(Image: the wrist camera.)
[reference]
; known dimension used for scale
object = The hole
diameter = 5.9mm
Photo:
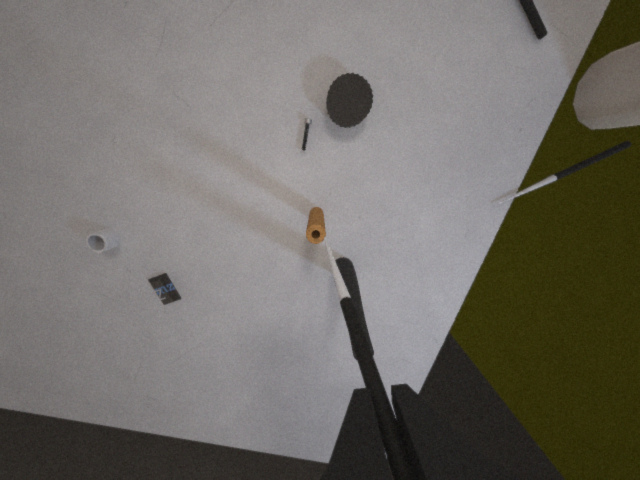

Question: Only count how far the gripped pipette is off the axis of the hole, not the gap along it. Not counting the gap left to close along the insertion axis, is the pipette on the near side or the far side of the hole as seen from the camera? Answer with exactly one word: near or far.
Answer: far
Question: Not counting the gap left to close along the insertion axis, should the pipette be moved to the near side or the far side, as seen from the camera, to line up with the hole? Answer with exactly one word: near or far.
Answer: near
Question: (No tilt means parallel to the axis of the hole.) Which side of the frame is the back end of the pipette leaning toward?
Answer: Right
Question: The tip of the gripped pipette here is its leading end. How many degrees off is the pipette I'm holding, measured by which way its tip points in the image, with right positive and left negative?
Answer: -9°
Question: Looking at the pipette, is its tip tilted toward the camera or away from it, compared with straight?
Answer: toward
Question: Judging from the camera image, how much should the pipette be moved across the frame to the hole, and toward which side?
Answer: 5.6 mm toward the left
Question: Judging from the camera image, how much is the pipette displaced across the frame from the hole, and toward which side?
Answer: 5.6 mm toward the right
